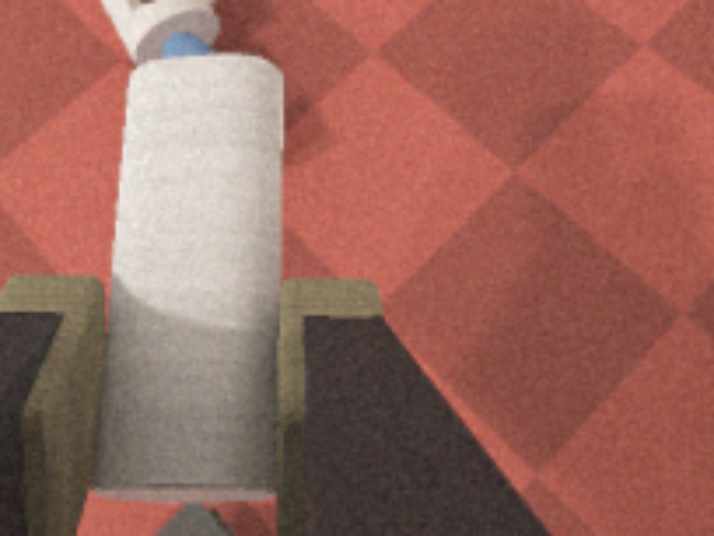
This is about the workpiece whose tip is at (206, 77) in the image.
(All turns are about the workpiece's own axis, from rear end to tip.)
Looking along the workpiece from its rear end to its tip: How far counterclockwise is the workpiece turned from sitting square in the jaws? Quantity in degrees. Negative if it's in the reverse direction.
12
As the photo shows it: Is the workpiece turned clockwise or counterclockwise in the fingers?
Counterclockwise
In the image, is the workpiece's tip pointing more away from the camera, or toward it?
Away
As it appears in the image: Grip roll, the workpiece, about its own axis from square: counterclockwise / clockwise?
Counterclockwise
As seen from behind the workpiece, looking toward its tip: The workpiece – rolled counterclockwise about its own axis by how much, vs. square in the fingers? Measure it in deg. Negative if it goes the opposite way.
12
